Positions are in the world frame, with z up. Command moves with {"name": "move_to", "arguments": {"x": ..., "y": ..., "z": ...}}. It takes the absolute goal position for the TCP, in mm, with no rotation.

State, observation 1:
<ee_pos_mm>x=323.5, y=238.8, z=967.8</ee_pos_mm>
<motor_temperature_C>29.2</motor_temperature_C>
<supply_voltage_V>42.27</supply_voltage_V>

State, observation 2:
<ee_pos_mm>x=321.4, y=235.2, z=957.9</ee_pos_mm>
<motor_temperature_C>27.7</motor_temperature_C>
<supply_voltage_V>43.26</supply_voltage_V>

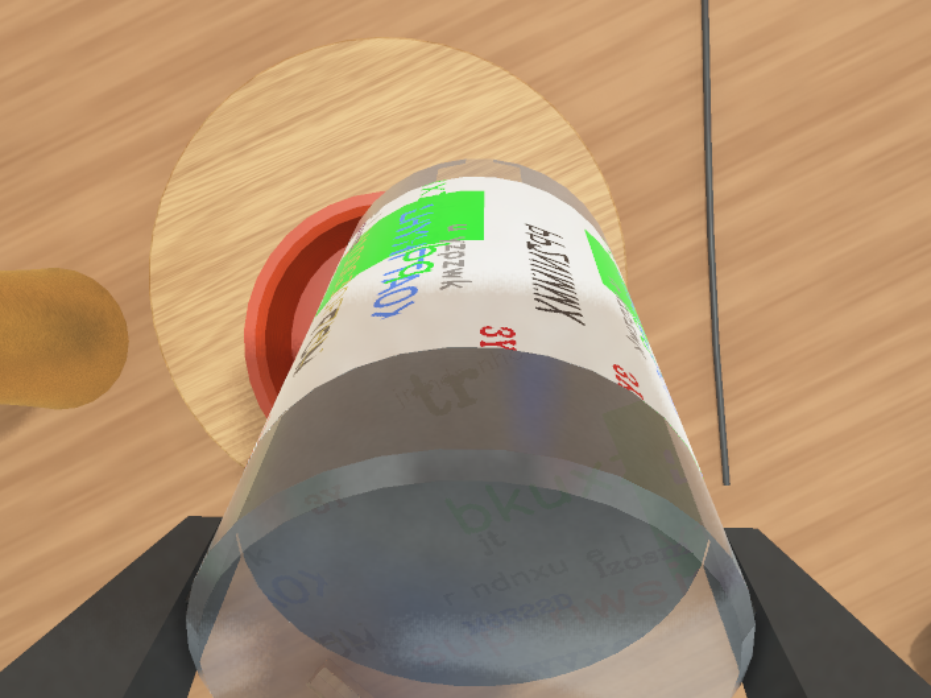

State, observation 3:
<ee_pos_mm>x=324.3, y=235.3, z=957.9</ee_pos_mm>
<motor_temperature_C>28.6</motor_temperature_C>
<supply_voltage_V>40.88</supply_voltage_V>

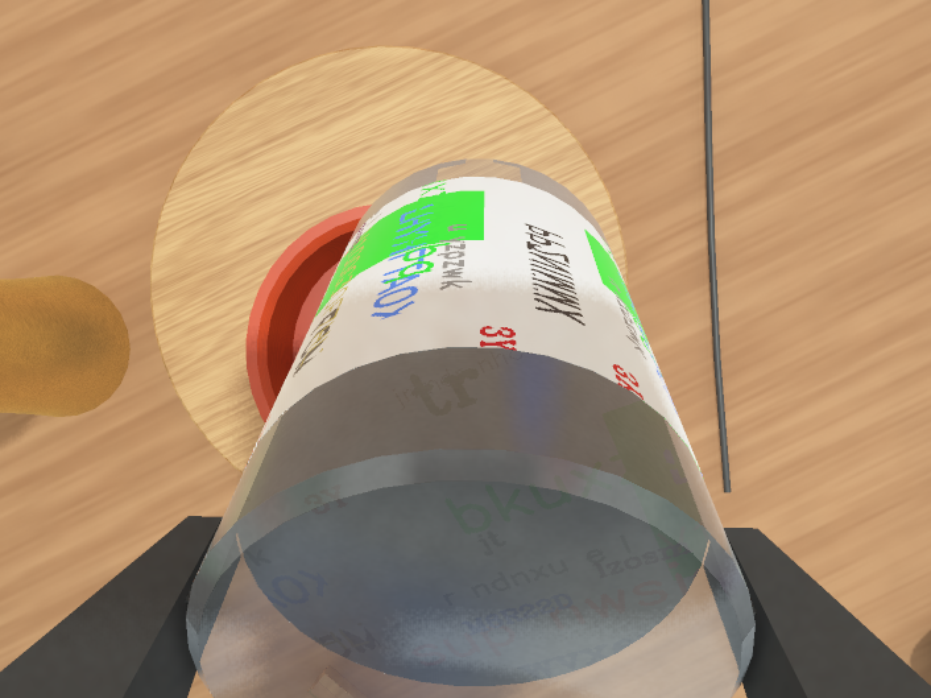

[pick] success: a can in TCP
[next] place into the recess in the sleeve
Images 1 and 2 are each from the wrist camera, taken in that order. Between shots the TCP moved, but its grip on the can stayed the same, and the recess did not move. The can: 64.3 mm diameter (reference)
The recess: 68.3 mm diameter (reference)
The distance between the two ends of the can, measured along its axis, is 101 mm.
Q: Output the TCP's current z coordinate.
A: 957.9
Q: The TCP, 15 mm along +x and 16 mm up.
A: {"name": "move_to", "arguments": {"x": 339.3, "y": 235.3, "z": 973.9}}
